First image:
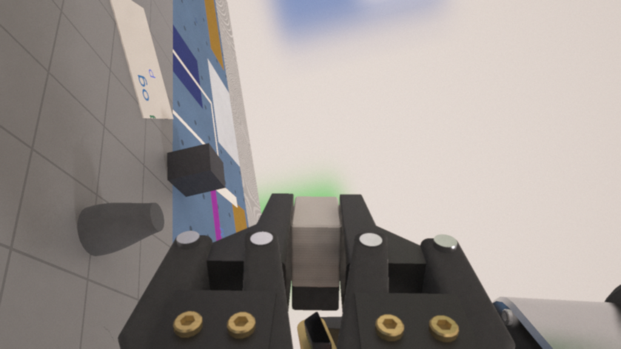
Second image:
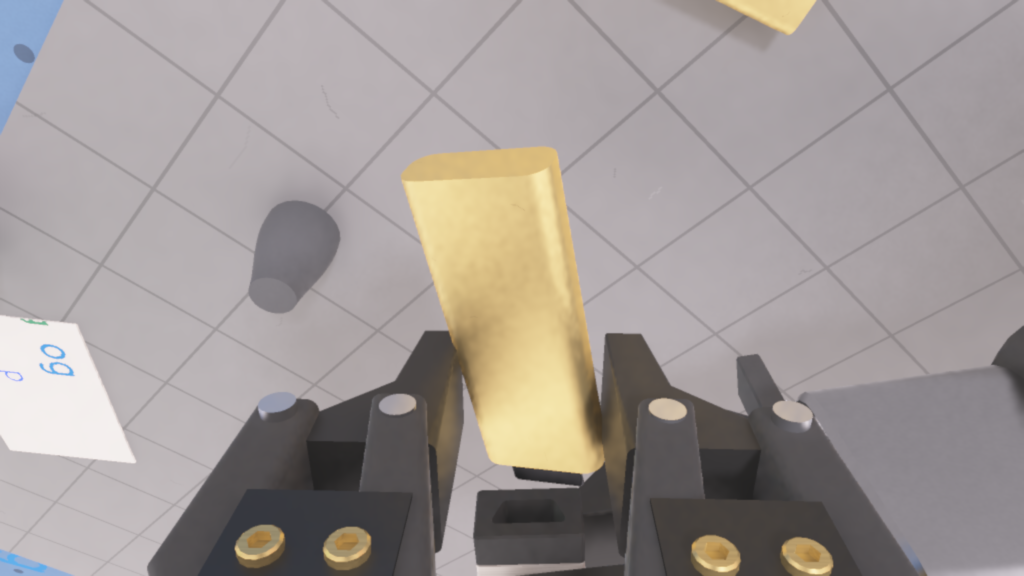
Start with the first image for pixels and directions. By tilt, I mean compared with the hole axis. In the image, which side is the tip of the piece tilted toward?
Left

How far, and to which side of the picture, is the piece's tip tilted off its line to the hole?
7° to the left

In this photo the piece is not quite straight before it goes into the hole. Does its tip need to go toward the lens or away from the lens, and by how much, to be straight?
Away from the lens, 8°

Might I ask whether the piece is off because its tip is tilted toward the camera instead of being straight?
Yes

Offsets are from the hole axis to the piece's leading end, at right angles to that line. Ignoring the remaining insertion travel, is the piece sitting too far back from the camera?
No.

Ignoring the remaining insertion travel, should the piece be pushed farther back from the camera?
Yes.
